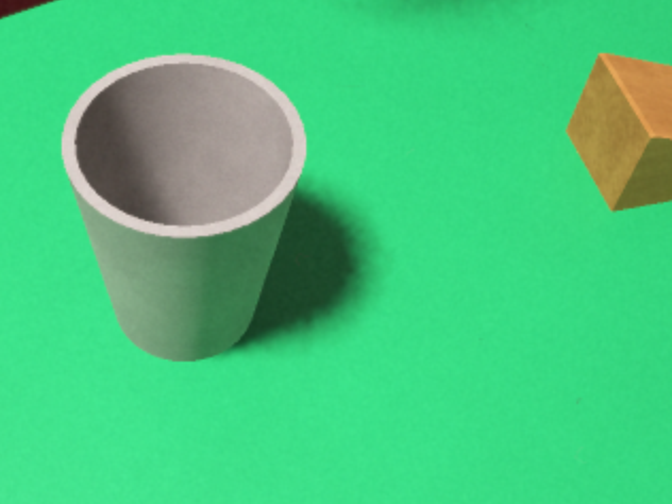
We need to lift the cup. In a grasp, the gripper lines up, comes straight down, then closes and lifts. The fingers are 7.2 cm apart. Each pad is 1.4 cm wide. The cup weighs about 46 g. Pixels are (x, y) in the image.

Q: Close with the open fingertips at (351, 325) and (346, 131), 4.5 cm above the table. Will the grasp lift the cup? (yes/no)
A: no
